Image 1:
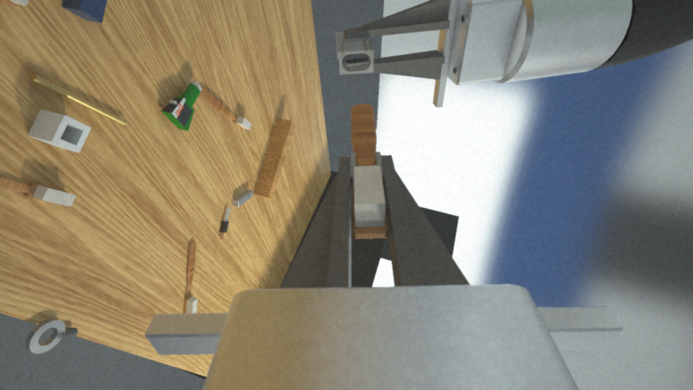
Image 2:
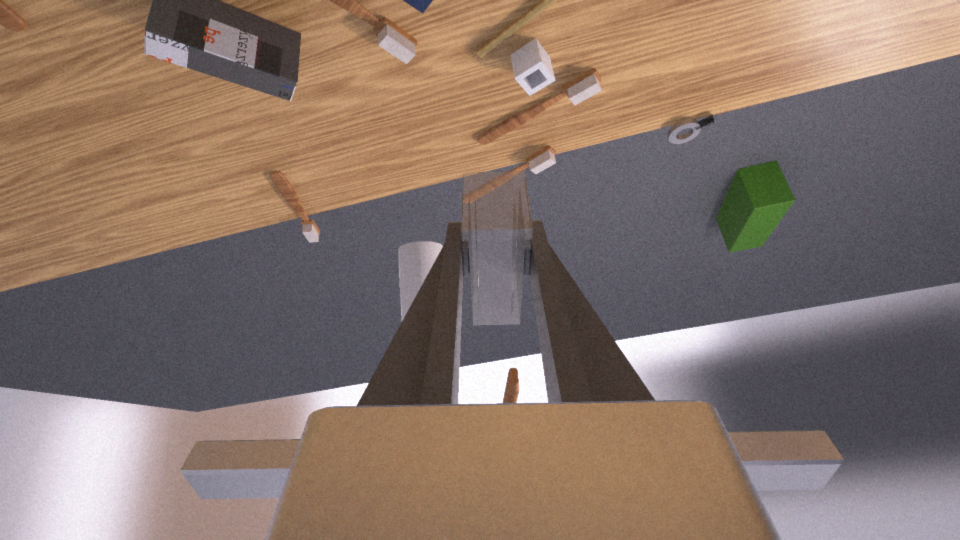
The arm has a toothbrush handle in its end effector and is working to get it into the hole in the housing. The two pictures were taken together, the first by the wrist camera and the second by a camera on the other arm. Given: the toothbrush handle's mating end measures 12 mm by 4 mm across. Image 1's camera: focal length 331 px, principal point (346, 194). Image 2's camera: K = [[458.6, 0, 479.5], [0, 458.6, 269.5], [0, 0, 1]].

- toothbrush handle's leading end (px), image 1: (361, 106)
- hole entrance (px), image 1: (356, 62)
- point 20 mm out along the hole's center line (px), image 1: (358, 74)
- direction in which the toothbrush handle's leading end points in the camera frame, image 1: [0.01, -0.60, 0.80]
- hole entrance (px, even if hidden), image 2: (495, 297)
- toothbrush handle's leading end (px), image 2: (515, 375)
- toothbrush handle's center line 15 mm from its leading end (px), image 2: (511, 393)
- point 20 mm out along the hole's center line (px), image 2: (495, 334)
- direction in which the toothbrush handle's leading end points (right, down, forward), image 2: [0.05, -0.67, -0.74]
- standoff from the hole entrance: 0.0465 m
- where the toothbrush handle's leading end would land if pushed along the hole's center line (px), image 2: (519, 298)
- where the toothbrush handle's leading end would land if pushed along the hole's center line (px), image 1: (357, 74)

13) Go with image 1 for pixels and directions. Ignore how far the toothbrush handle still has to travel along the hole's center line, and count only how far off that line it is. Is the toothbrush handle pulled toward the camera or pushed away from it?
pushed

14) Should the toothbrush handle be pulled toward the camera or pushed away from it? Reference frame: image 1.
pulled

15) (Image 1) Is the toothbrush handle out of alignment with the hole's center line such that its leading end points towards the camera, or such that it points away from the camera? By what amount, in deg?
5 degrees away

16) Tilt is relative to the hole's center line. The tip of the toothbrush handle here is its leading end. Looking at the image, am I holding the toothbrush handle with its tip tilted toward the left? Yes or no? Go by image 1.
No

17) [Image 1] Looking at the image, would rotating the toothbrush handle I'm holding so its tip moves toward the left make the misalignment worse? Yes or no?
No

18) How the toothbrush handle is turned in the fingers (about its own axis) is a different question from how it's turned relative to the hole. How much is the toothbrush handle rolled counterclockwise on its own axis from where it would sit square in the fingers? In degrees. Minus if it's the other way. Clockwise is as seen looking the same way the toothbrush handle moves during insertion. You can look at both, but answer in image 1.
0

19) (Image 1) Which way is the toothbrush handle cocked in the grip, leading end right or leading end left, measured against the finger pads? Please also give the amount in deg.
0 degrees
